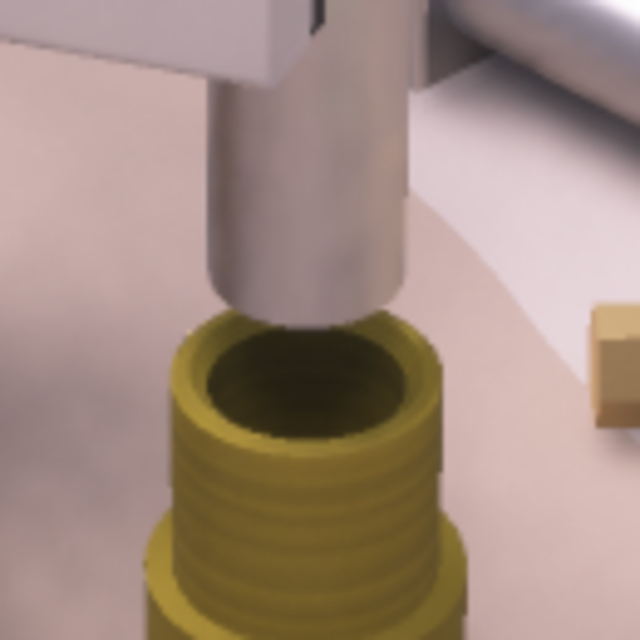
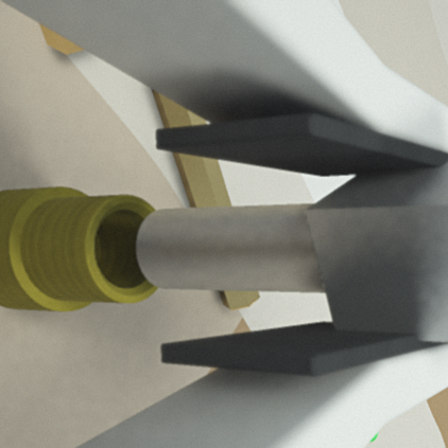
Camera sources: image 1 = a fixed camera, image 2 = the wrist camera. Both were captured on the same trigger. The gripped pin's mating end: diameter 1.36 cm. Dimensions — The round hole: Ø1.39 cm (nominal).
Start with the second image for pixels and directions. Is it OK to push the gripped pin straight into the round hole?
Yes. It's lined up and straight, so slide it straight in.
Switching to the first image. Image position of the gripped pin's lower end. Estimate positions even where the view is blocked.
(306, 270)
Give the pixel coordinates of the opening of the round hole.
(306, 369)
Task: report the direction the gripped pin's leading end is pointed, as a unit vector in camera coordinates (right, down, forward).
[0.00, 0.89, 0.46]
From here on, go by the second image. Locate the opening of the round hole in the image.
(131, 249)
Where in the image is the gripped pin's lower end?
(166, 249)
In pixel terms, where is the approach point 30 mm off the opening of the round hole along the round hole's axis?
(270, 248)
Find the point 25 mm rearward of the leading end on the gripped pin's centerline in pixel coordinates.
(287, 248)
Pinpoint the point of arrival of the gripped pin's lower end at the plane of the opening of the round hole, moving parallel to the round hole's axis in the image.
(131, 249)
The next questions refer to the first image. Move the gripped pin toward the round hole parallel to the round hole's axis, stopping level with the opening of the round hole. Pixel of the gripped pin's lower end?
(306, 369)
